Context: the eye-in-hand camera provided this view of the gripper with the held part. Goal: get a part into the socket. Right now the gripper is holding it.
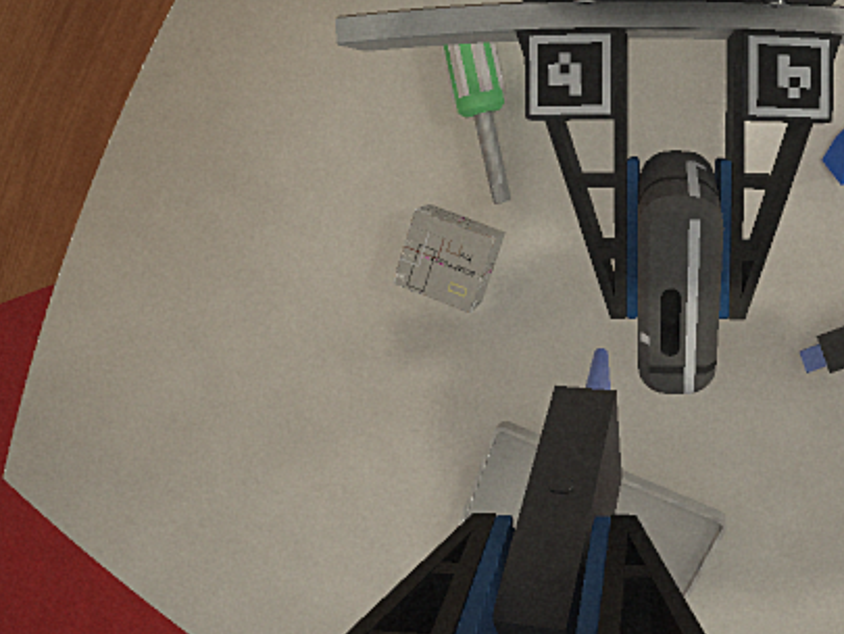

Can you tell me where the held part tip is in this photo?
x=603, y=376
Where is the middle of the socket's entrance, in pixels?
x=670, y=323
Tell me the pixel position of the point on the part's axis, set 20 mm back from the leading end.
x=580, y=479
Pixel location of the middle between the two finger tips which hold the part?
x=557, y=563
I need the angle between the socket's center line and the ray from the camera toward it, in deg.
31
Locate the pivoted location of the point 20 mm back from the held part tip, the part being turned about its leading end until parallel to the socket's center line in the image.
x=596, y=461
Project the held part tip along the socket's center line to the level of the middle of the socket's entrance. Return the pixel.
x=611, y=292
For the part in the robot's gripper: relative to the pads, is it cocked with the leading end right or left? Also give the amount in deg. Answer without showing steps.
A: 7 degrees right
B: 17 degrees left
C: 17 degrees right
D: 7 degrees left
A
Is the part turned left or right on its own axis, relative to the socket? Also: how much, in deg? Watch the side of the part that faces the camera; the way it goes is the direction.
0 degrees
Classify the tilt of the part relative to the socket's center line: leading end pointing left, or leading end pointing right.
Right
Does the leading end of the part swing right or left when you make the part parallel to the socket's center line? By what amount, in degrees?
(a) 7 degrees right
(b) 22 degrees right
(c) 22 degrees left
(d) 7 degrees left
d
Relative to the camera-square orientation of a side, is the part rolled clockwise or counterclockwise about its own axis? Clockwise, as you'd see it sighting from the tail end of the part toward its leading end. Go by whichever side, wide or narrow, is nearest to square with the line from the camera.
Counterclockwise
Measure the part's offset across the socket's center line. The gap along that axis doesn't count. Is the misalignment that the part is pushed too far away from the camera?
No
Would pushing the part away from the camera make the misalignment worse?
No
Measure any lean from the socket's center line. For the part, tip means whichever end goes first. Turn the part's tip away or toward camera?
away
